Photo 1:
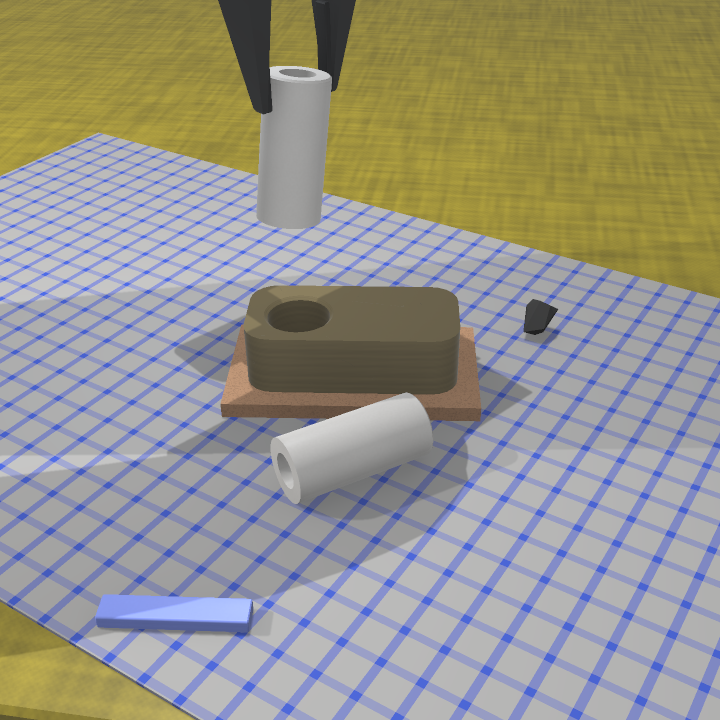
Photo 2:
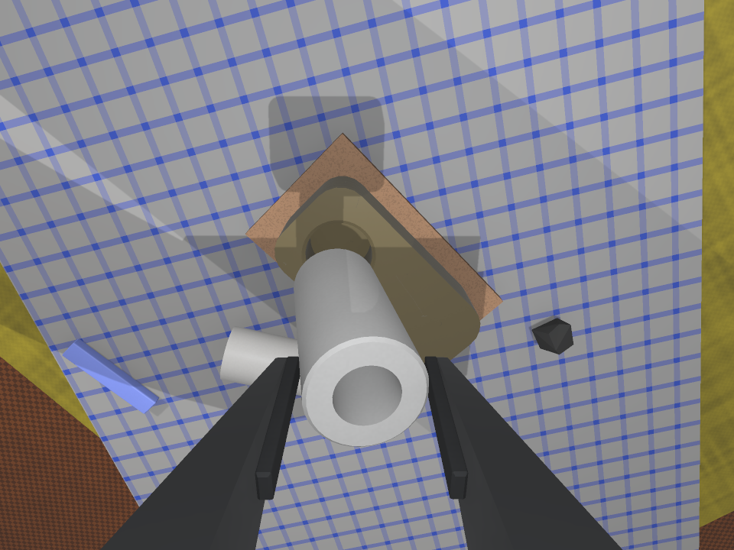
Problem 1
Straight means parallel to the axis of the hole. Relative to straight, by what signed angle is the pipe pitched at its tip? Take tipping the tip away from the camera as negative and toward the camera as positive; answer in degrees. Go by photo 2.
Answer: -2°
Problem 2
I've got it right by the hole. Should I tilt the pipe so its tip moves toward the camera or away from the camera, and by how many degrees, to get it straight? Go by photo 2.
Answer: Tip toward the camera, 2°
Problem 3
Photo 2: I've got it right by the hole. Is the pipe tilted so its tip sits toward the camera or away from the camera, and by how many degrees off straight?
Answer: Tip away from the camera, 2°
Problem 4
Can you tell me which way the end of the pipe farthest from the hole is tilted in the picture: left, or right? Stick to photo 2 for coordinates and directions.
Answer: Right
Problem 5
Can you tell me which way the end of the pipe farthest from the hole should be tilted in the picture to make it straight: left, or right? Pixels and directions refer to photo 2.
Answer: Left
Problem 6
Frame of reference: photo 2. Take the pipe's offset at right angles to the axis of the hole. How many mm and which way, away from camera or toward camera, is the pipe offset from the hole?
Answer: 4.0 mm toward the camera.
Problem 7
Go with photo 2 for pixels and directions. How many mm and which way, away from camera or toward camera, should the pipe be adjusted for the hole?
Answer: 4.0 mm away from the camera.
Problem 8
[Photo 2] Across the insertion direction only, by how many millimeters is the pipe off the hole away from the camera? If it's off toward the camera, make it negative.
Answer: -4.0 mm
